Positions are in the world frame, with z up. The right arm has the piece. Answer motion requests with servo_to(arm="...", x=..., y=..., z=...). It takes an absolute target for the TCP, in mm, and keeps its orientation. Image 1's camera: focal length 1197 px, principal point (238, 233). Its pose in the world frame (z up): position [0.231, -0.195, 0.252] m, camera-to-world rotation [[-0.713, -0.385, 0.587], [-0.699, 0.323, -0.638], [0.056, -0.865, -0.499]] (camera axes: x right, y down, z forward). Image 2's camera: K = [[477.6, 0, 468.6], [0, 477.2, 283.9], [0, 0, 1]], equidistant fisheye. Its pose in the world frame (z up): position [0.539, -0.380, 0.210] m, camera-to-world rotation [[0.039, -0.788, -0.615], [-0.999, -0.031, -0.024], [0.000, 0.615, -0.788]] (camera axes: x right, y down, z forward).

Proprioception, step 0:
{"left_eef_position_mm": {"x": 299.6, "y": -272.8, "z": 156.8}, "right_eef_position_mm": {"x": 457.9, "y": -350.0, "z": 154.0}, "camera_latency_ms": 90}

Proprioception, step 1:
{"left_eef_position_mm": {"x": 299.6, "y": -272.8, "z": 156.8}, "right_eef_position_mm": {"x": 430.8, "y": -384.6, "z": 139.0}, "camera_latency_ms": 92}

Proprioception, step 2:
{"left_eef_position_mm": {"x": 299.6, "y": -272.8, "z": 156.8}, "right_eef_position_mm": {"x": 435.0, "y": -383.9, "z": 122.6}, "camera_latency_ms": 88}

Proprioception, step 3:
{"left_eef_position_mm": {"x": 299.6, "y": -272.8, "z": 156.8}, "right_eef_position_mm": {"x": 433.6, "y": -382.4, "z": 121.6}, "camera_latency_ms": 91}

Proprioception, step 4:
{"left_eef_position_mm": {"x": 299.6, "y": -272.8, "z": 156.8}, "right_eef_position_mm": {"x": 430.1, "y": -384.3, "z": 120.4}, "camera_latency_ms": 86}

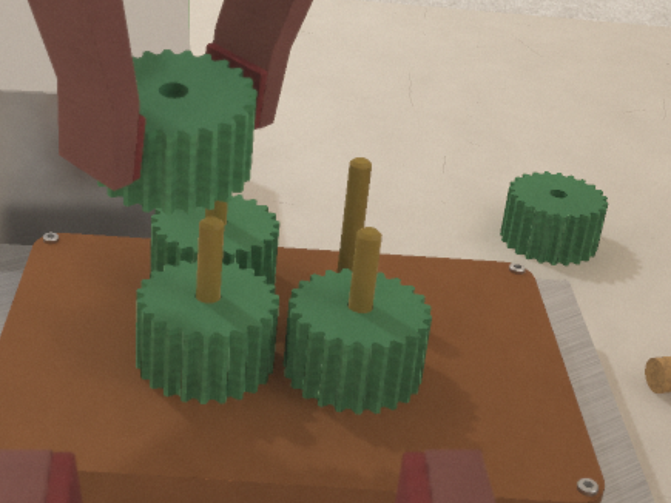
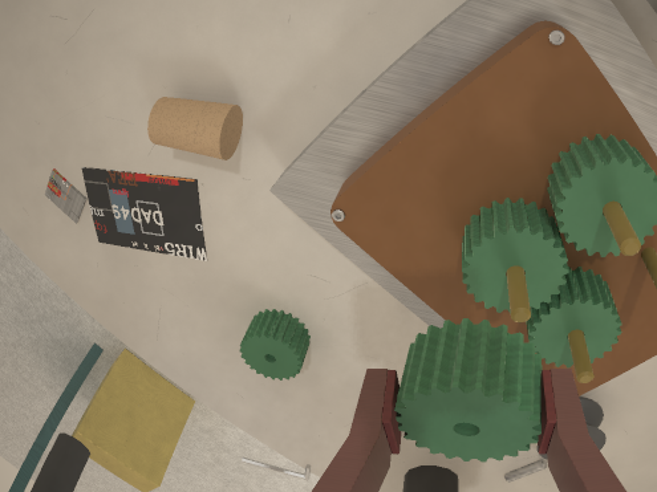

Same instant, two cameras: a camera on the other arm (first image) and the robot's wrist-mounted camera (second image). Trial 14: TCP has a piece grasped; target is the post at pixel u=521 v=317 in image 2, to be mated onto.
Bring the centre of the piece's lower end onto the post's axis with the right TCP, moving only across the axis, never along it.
servo_to(arm="right", x=430.3, y=-400.3, z=120.4)
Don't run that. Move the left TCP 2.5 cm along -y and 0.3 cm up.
servo_to(arm="left", x=299.6, y=-297.8, z=159.8)
